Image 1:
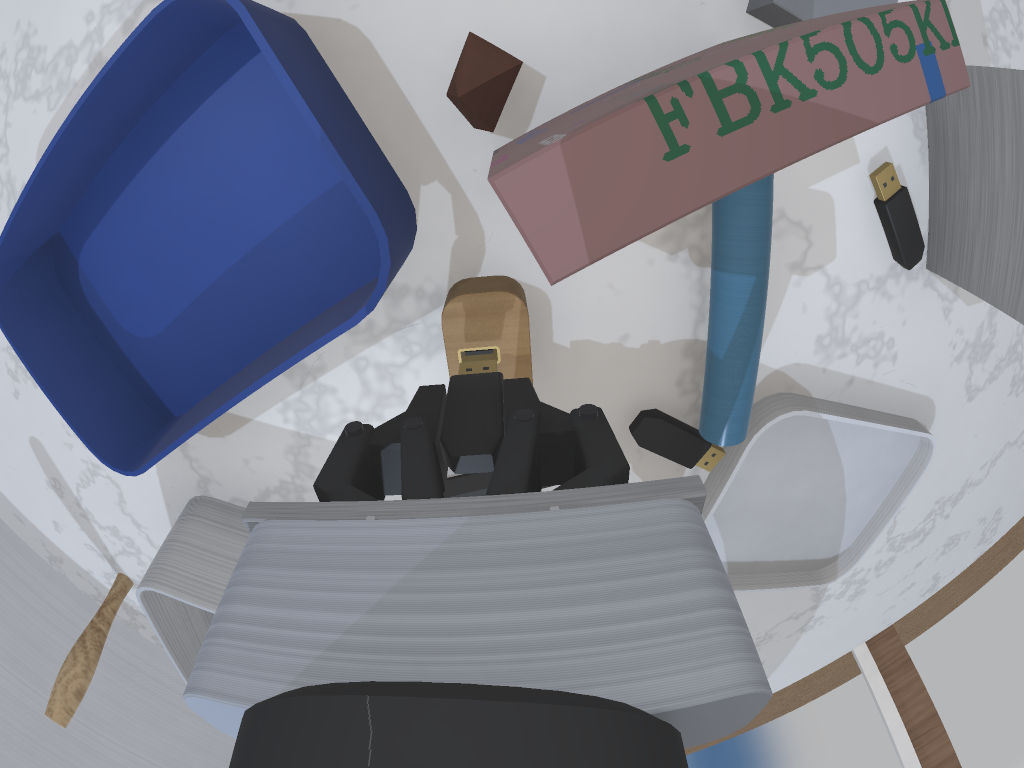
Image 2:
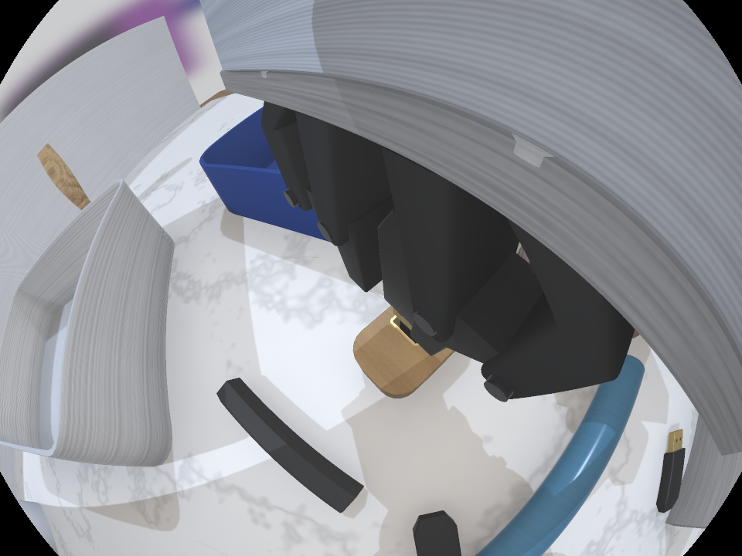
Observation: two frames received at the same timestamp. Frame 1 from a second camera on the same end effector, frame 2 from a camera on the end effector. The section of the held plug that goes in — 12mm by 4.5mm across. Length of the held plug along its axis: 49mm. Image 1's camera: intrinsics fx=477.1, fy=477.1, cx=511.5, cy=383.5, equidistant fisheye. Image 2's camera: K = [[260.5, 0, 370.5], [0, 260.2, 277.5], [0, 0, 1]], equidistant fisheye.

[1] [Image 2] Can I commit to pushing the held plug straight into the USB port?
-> Yes. It's lined up and straight, so guide it straight in.
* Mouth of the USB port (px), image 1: (479, 356)
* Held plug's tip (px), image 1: (478, 366)
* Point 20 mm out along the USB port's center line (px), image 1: (477, 386)
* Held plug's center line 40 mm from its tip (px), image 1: (473, 441)
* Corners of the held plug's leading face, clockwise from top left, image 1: (459, 362), (496, 359), (497, 371), (461, 374)
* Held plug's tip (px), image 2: (409, 320)
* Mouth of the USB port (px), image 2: (408, 328)
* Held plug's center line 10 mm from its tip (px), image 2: (411, 308)
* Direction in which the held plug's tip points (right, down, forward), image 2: [0.09, 0.51, 0.85]
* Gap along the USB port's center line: 7.5 mm
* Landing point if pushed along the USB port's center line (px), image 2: (408, 328)
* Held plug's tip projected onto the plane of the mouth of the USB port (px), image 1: (479, 356)
